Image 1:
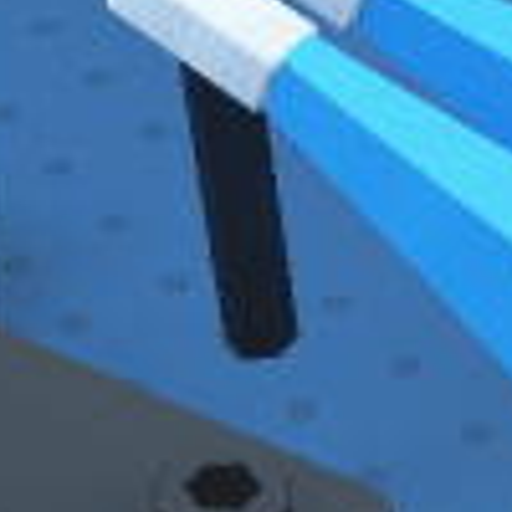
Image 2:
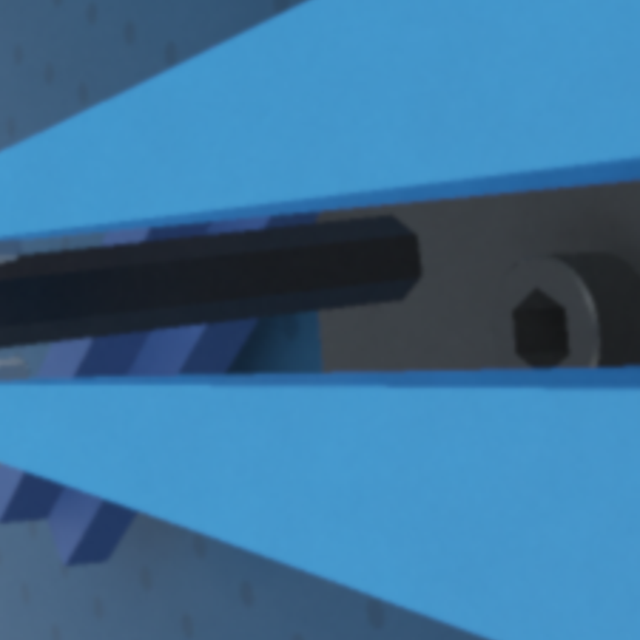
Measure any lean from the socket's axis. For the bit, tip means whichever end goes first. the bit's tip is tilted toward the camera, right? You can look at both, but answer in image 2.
yes
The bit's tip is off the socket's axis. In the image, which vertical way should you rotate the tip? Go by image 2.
Down
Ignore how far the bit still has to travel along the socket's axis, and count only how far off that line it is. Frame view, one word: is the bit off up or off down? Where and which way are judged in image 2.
up
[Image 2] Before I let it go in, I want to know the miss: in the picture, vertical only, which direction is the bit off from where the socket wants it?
Up
